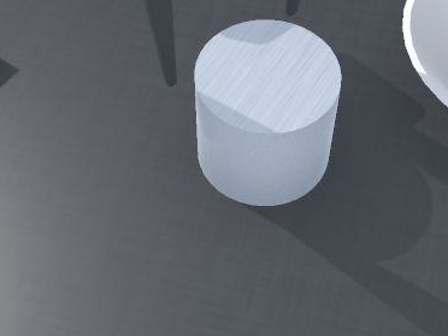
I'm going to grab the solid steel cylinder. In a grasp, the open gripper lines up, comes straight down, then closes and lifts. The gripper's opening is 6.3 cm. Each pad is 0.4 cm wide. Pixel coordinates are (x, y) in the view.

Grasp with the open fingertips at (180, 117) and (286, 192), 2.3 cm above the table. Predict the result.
It slips out as the fingers close.
